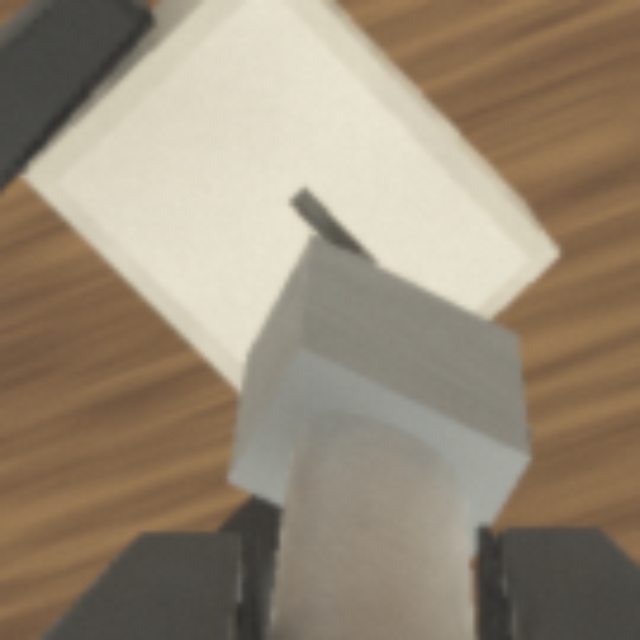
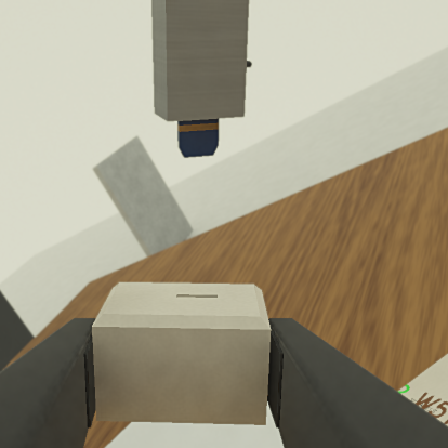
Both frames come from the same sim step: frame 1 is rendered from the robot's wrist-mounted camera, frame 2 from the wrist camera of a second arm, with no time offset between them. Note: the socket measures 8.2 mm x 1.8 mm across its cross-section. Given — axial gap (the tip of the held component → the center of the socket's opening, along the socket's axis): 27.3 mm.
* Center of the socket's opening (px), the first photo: x=333, y=232
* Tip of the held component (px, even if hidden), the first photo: x=382, y=305
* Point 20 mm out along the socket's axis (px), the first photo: x=356, y=295
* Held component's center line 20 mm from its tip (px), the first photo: x=380, y=417
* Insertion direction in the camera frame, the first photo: [-0.08, -0.31, 0.95]
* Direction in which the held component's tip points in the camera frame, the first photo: [0.02, -0.40, 0.91]
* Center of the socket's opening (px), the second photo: x=197, y=296
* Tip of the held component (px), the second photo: x=198, y=156
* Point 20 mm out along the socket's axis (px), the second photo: x=197, y=196
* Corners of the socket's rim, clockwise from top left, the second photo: x=176, y=294, x=217, y=295, x=217, y=297, x=176, y=297
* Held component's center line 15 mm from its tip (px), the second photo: x=198, y=71
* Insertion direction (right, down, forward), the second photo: [0.00, 0.94, 0.34]
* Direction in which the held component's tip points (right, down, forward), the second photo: [0.01, 0.89, 0.46]
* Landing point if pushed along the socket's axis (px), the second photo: x=197, y=293
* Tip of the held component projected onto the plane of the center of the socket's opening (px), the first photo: x=348, y=218

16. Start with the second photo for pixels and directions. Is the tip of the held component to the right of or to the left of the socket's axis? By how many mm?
0.0 mm

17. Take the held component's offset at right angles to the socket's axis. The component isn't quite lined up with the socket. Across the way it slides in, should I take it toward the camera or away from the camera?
toward

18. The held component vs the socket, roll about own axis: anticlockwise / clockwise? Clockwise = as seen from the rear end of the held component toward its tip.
Anticlockwise

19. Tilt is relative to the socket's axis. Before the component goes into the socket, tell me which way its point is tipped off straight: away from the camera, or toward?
Away

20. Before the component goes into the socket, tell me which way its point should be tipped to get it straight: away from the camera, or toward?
Toward
